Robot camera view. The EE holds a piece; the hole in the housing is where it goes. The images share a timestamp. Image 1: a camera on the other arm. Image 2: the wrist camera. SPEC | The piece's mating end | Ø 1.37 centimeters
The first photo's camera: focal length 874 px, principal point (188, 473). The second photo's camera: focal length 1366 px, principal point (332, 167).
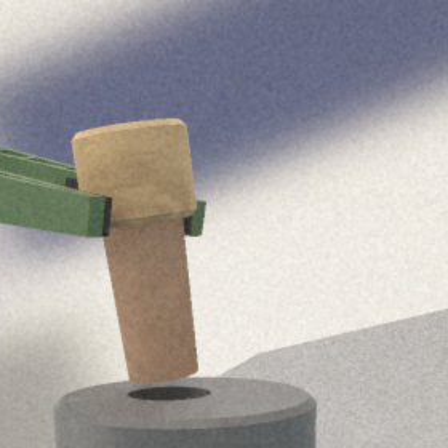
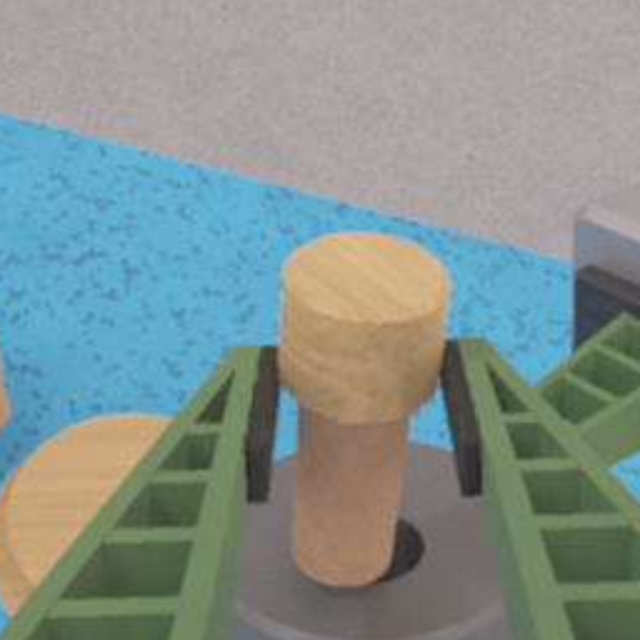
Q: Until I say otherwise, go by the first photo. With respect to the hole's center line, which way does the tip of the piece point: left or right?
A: right
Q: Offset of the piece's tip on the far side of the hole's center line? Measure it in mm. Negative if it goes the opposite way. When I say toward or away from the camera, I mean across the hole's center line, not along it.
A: 5
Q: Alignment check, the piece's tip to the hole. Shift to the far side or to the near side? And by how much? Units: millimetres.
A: near side, 5 mm
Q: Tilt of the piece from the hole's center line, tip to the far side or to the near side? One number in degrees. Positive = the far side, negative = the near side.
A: 3
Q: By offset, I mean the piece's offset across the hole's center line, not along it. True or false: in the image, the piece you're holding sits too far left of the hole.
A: True
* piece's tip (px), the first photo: (163, 374)
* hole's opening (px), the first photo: (169, 393)
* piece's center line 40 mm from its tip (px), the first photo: (129, 136)
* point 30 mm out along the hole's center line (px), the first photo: (164, 212)
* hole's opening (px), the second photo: (368, 546)
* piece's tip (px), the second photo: (341, 551)
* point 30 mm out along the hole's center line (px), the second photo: (361, 346)
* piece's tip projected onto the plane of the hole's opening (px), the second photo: (342, 567)
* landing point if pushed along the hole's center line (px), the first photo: (164, 388)
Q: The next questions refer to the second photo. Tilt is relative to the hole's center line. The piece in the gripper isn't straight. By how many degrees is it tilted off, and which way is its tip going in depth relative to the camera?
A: 4°, tip away from the camera
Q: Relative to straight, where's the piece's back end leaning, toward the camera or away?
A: It's leaning toward the camera.
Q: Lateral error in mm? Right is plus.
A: -3 mm
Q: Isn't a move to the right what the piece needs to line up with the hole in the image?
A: Yes
